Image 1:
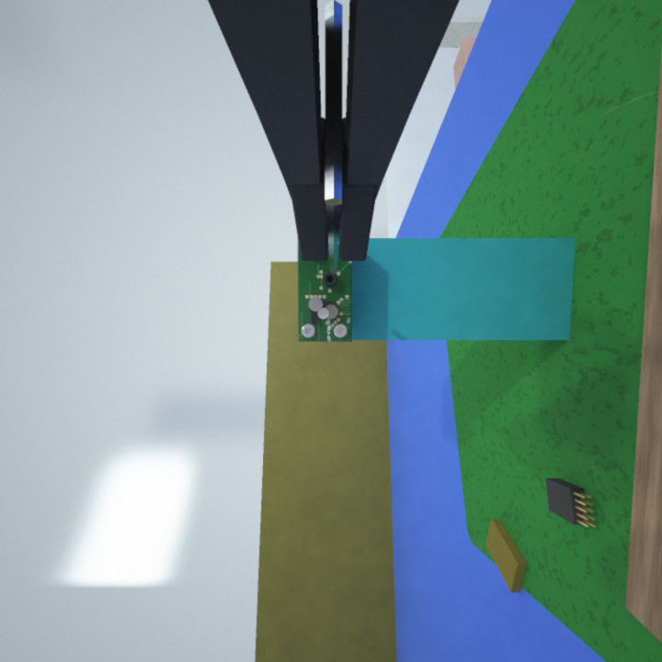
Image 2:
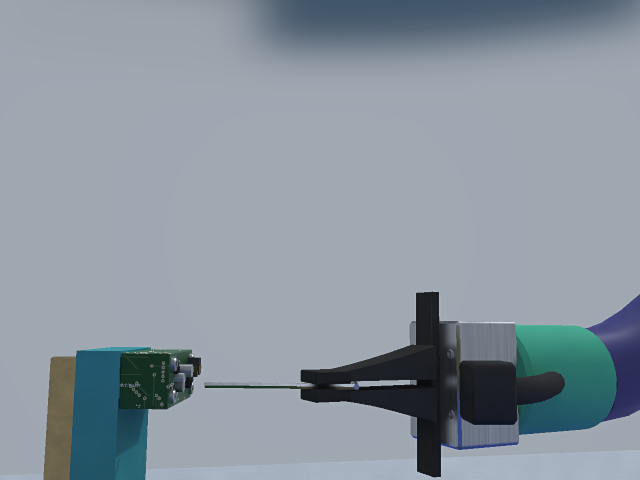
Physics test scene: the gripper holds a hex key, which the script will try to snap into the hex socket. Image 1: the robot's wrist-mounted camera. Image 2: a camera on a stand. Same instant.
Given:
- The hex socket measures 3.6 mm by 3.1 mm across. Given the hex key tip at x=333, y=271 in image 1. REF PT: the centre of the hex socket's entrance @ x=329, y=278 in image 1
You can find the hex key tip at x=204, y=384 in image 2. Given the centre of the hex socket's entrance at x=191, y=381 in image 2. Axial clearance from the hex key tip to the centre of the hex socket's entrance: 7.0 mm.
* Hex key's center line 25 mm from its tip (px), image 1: x=333, y=260
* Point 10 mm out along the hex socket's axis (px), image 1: x=329, y=275
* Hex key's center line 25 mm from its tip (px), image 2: x=251, y=385
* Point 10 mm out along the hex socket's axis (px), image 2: x=209, y=382
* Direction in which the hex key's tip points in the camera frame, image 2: [-1.00, -0.01, 0.01]
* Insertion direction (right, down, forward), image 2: [-1.00, -0.01, 0.01]
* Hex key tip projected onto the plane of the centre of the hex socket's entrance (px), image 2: x=191, y=384
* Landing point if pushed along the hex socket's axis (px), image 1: x=333, y=273

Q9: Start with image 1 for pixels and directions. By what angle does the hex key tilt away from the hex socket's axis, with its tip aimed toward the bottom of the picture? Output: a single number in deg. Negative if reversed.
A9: 0

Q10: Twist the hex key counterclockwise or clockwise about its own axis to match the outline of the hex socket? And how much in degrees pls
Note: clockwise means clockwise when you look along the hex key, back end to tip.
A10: Can't tell exactly from this view: probably between 9 degrees clockwise and 26 degrees counterclockwise. A closer look or another angle would help.

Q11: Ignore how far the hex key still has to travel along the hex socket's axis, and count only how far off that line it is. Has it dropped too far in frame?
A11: No

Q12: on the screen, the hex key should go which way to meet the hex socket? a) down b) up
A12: a

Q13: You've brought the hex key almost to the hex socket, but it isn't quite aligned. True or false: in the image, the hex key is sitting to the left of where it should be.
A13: False
